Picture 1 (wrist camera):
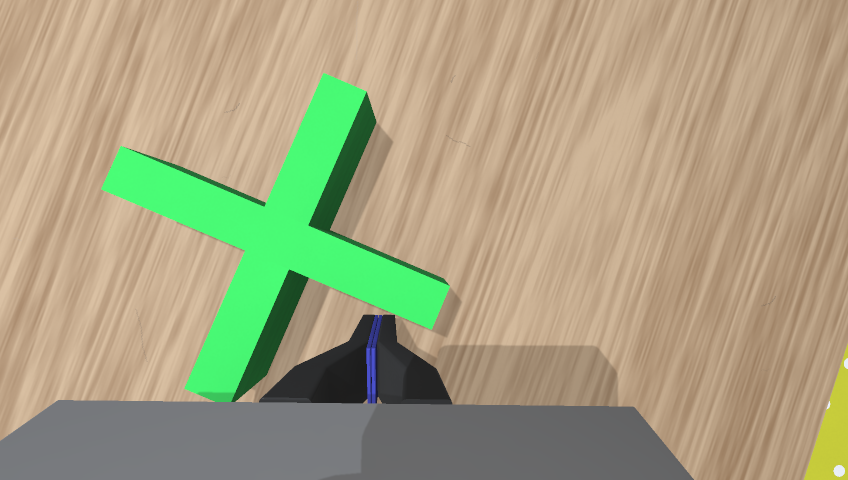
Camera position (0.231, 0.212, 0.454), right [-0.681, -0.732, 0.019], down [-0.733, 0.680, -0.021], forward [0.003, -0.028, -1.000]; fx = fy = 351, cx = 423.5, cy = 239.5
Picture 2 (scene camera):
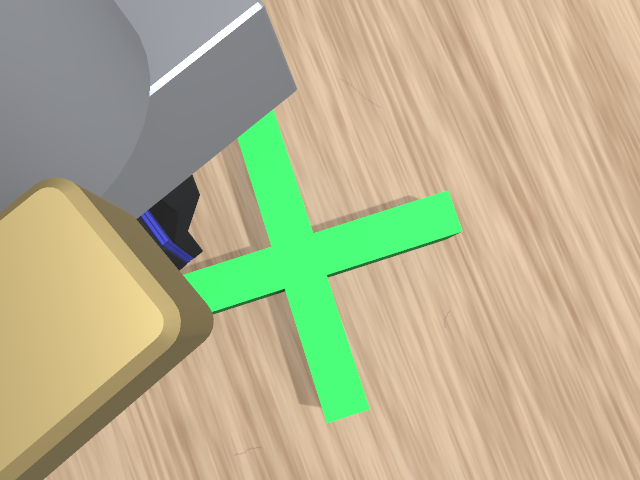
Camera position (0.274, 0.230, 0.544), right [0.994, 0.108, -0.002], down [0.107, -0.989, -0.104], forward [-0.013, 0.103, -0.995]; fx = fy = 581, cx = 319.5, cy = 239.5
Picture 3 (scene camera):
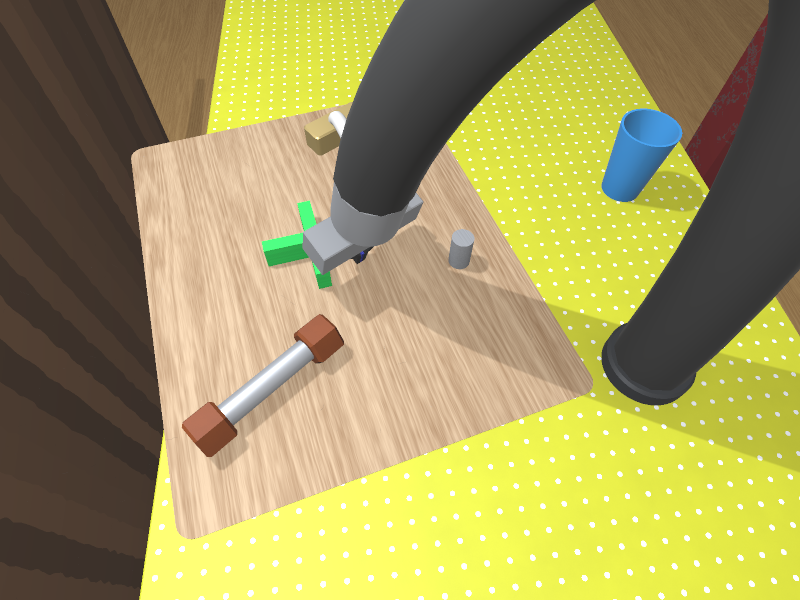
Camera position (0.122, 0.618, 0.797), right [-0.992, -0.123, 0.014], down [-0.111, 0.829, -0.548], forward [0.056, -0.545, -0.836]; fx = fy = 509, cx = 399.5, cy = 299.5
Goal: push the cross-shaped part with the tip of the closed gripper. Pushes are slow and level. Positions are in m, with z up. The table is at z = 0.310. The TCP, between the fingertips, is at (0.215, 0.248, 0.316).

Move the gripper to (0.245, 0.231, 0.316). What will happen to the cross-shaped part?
It slides, and turns counterclockwise by about 20° (seen from above).

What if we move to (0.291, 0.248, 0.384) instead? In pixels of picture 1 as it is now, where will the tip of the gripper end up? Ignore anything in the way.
(81, 149)

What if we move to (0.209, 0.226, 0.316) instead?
(431, 312)
